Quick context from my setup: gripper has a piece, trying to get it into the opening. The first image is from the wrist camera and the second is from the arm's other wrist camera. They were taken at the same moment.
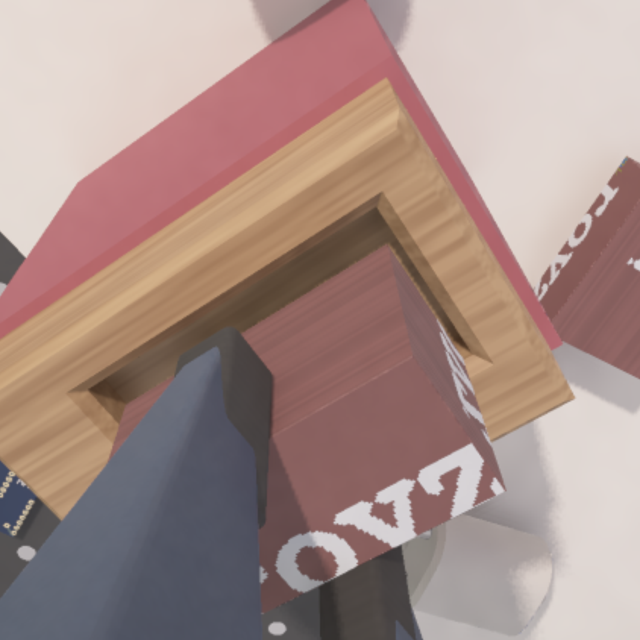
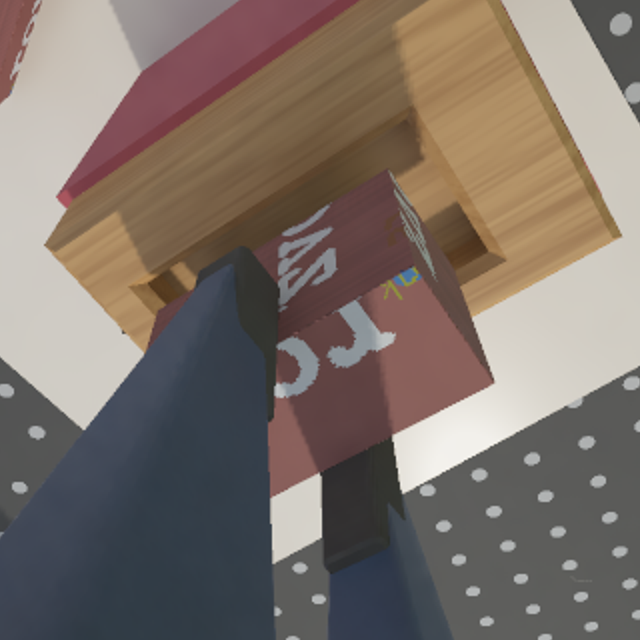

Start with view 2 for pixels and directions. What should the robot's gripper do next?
It's lined up and straight, so push it straight in.
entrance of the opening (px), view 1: [277, 378]
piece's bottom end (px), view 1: [291, 381]
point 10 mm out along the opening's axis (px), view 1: [276, 414]
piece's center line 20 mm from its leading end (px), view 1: [290, 460]
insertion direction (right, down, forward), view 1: [0.00, -0.50, 0.87]
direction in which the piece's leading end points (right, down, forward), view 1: [0.00, -0.50, 0.87]
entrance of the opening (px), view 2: [316, 273]
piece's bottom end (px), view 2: [303, 289]
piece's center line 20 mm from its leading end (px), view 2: [304, 358]
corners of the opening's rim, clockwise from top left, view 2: [144, 288], [407, 122], [491, 257], [240, 397]
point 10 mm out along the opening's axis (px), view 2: [317, 303]
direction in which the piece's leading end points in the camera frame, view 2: [0.00, -0.50, 0.87]
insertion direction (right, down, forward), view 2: [0.00, -0.50, 0.87]
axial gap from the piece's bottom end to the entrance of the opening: 3.1 mm
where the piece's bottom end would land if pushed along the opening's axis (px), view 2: [303, 280]
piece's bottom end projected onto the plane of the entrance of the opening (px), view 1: [291, 371]

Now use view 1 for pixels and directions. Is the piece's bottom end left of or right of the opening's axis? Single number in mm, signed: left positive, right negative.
-2.0

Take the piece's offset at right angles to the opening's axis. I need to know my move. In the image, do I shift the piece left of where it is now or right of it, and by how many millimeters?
Left of it, 2.0 mm
